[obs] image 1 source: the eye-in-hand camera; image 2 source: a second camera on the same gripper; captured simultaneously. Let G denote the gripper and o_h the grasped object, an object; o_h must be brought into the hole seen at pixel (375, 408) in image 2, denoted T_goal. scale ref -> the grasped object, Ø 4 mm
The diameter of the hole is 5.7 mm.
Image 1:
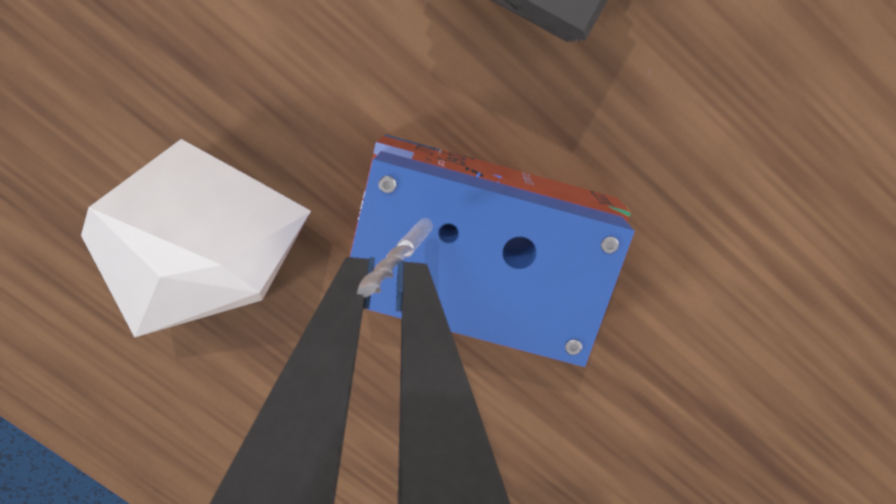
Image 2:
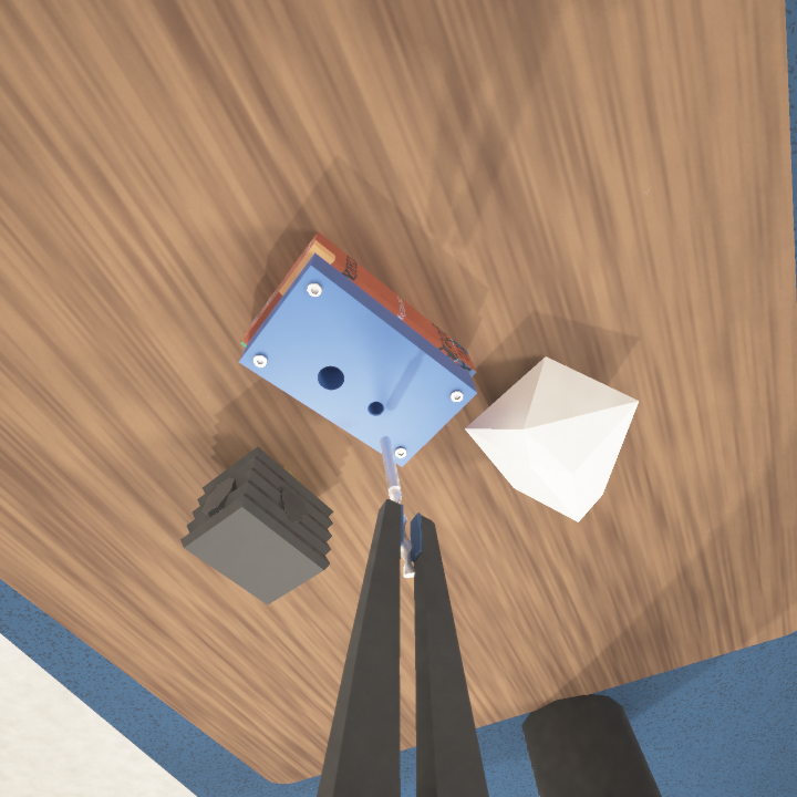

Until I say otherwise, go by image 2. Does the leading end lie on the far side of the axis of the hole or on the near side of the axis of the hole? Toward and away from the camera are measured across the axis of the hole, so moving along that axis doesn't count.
far side

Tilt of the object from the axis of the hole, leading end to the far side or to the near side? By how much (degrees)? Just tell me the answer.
near side, 5°

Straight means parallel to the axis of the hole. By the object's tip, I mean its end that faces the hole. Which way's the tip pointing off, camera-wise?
Toward the camera.

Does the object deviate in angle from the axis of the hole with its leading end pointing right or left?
left
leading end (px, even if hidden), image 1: (425, 225)
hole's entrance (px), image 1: (448, 233)
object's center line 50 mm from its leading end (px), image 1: (377, 279)
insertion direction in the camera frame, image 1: [0.04, -0.29, 0.96]
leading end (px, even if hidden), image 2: (385, 439)
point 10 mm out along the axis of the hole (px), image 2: (376, 423)
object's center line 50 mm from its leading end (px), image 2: (406, 551)
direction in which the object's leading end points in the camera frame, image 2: [-0.14, -0.58, 0.80]
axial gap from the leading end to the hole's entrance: 0.0105 m
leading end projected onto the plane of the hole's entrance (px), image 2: (384, 424)
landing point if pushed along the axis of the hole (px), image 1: (428, 215)

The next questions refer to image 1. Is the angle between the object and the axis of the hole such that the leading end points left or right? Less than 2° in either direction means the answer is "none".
right

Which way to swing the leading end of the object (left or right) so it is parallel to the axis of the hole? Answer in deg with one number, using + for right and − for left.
-6
